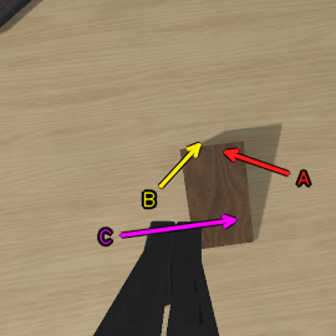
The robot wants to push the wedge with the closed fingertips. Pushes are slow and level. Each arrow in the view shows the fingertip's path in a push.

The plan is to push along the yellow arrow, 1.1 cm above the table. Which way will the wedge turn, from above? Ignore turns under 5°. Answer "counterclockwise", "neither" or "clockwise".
clockwise
